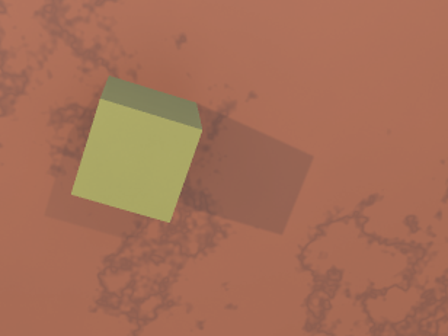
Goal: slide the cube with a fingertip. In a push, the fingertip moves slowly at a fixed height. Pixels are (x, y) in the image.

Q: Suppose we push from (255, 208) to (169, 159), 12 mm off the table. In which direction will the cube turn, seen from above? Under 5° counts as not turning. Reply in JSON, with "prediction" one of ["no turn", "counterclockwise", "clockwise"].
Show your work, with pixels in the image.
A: In the image, it goes mostly left.
The center of mass is at (137, 145).
The push's line passes through the center of mass.
Pushing left, through the center of mass, slides it with almost no turn.
Answer: {"prediction": "no turn"}
